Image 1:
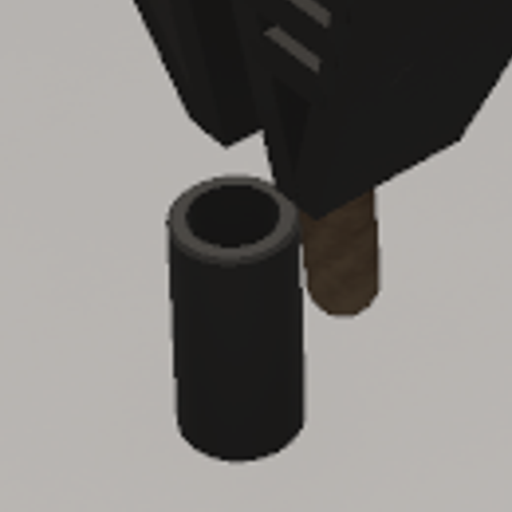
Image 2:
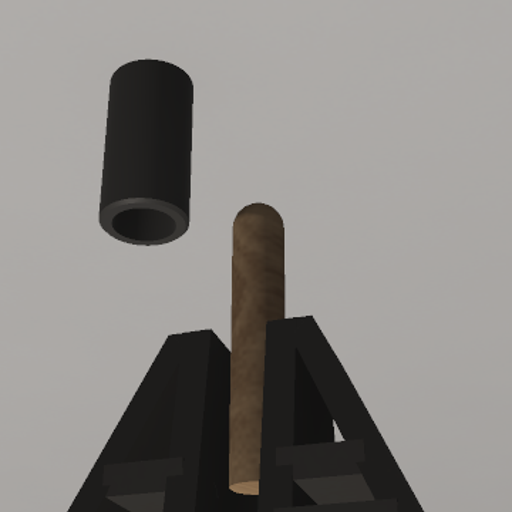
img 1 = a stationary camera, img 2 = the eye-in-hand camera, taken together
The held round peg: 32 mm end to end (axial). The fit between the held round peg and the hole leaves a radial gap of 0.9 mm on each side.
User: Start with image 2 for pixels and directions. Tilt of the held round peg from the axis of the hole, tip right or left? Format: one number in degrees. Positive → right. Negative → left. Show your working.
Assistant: Tip at (258, 206)
30 mm back along its center line: (258, 469)
If it were straight, that would be at (261, 466)
The difference has a component of 2.1 px left
At about 10.12 px/mm, that's 2.1 / 10.12 = 0.2 mm
Its back end leans asin(0.2 / 30) = 0° that way
Answer: 0
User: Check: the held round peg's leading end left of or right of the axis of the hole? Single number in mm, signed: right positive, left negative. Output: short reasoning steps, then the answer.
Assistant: Tip at (258, 206), hole at (144, 225)
Gap along the axis ≈ 0.2 mm
Pushed straight in, it lands at (258, 205)
Its miss has a component of 113.7 px right
Scale that way ≈ 8.68 px/mm
Offset = 113.7 / 8.68 = 13.1 mm
Answer: +13.1
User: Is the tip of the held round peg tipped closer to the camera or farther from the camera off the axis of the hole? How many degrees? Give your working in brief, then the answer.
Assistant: If it were straight, the held round peg would be seen about 58° from end-on
It's seen about 60° from end-on
Its back end leans 60 - 58 = 2° farther from the camera, so its tip points closer to the camera
Answer: Closer, 2°
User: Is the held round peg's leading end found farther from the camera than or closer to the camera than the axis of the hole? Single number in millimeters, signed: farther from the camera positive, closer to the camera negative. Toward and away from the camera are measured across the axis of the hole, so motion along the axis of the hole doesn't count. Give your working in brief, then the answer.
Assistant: Image 2: tip at (258, 206), hole at (144, 225)
Image 1: tip at (345, 306), hole at (233, 215)
Let g be the gap along the axis, d the offset away from image 2's camera, and s the offset to the right in image 2
s ≈ 13.1 mm
In image 2 it looks -2.9 mm out along the axis: 0.86 g + 0.51 d - 0.03 s = -2.9
In image 1 it looks 8.3 mm across the axis (right is positive): -0.97 d + 0.26 s = 8.3
Solving: g = 0.1 mm, d = -5.0 mm
Answer: -5.0
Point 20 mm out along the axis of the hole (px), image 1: (224, 8)
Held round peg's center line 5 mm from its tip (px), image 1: (341, 255)
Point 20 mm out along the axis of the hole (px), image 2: (134, 385)
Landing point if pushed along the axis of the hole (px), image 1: (345, 308)
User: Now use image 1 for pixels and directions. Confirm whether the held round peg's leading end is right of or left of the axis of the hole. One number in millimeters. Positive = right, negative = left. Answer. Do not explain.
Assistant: +8.5
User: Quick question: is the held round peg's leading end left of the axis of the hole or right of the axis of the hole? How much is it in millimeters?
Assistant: Right, 8.5 mm
